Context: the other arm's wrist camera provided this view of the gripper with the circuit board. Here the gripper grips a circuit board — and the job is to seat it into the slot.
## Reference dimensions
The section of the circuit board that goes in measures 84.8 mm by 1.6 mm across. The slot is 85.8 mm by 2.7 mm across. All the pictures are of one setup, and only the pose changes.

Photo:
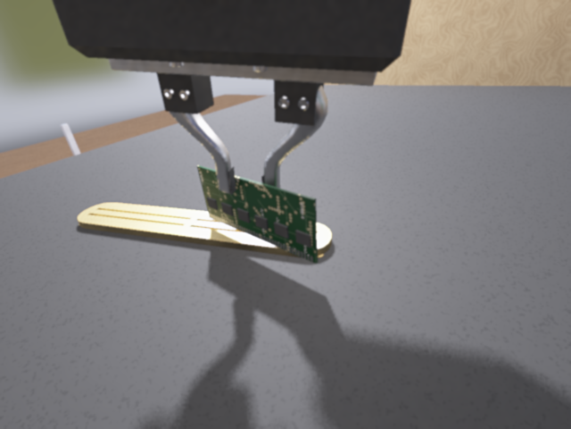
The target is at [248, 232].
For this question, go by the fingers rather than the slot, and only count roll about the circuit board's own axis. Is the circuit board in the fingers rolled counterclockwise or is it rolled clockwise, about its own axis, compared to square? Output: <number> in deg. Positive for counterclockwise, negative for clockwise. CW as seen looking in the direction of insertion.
-21.5
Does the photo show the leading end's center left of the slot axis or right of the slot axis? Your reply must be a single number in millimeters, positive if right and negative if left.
4.3
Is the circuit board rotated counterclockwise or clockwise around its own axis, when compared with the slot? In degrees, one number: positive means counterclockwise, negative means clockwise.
-21.4
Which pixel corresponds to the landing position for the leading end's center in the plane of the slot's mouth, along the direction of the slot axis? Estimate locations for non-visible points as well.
[257, 245]

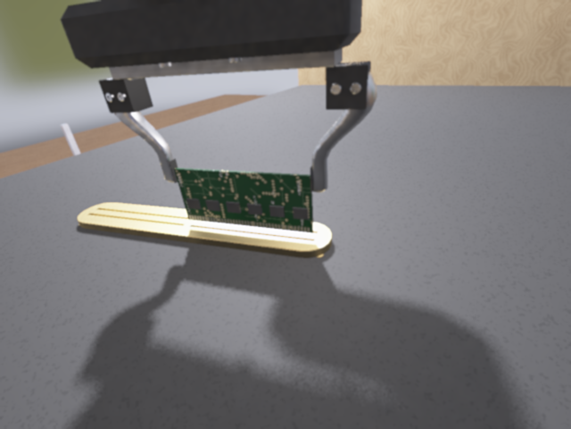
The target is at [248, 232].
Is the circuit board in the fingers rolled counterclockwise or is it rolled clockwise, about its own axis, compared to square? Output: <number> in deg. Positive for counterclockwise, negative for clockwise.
0.0
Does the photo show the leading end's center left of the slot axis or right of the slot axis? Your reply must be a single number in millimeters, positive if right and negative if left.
0.0
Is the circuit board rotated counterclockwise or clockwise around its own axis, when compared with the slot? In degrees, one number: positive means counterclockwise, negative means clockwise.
0.0
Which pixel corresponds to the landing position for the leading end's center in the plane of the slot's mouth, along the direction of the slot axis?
[248, 232]

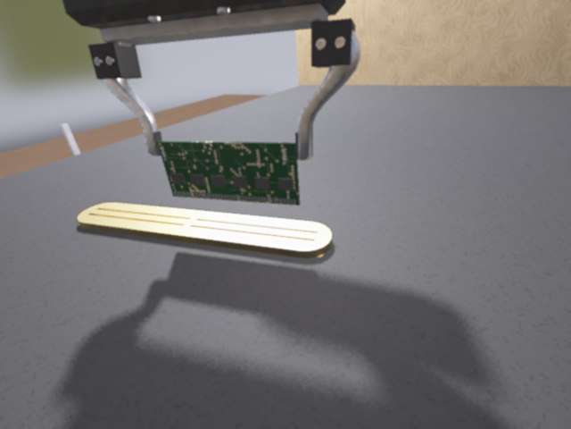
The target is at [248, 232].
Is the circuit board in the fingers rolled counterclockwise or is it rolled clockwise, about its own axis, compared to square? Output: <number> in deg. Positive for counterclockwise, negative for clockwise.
0.0
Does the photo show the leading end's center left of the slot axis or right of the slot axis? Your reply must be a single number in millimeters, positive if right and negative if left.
-5.9
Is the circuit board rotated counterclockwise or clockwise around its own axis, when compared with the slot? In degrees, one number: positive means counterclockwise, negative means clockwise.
1.1
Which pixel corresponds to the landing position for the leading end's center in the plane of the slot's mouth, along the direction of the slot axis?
[238, 228]

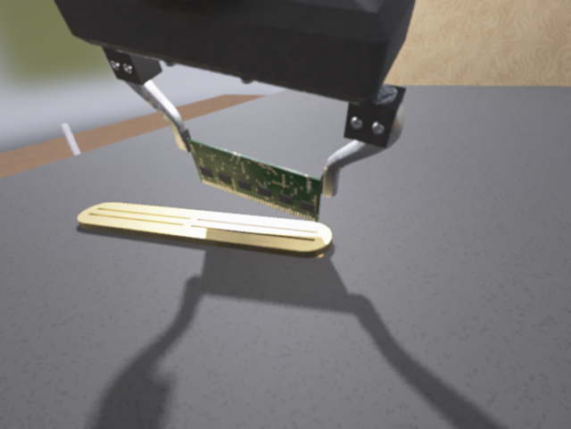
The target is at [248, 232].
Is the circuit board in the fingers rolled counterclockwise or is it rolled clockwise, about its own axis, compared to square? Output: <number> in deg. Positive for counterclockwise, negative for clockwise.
0.0
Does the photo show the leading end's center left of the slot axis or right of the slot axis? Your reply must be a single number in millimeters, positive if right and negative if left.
8.3
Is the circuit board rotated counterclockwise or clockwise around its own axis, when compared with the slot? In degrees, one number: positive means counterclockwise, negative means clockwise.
-8.9
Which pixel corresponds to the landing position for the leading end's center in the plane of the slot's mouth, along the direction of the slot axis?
[259, 220]

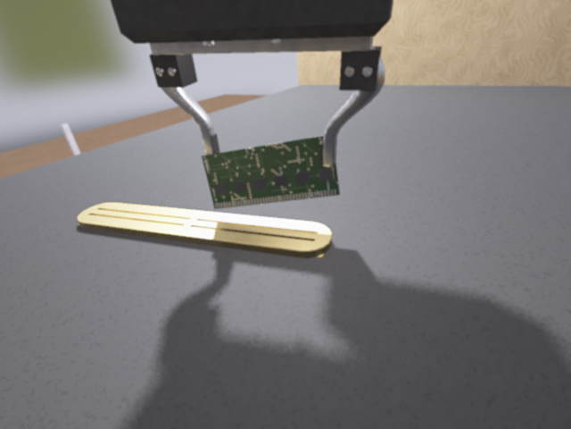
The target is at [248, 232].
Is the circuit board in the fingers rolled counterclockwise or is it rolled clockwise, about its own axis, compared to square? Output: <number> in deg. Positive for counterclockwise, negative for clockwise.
4.7
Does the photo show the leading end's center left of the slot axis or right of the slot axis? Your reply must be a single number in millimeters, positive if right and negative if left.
18.9
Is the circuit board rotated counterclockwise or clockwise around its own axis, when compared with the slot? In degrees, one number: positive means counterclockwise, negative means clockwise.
6.3
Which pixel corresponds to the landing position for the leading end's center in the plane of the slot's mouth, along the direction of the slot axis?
[275, 219]

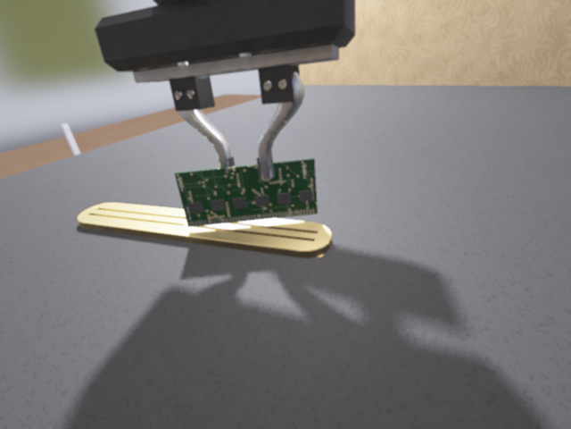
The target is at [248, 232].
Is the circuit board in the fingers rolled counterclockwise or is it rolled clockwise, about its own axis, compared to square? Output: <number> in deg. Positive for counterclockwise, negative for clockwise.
20.8
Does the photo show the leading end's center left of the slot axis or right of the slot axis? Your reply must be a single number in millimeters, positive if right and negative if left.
4.2
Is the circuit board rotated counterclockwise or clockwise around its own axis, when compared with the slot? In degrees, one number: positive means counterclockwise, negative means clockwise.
20.8
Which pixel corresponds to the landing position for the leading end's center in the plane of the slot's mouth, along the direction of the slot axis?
[253, 224]

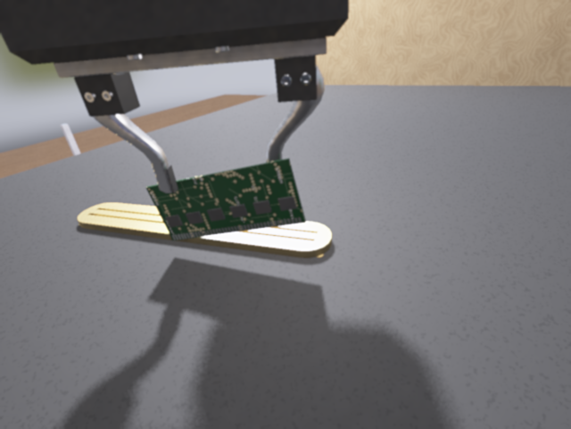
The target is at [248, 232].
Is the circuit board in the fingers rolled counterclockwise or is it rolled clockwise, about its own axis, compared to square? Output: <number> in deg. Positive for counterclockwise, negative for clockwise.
-7.6
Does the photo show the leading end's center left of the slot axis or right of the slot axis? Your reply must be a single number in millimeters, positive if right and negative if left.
-7.7
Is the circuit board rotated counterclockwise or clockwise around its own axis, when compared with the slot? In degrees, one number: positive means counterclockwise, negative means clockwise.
6.9
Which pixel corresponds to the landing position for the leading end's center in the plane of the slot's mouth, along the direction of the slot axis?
[237, 245]

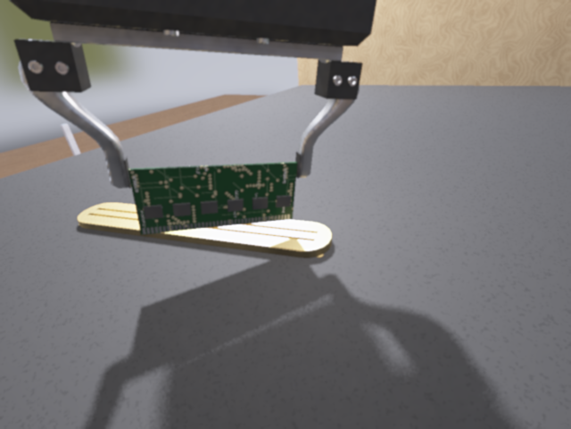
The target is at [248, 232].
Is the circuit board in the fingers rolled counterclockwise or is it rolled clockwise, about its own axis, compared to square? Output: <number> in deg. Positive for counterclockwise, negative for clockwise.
0.0
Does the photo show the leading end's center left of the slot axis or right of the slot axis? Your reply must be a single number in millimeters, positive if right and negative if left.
-14.5
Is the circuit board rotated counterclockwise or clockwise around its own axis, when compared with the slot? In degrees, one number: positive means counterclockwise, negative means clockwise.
35.2
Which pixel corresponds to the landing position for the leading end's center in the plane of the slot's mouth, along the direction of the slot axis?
[226, 246]
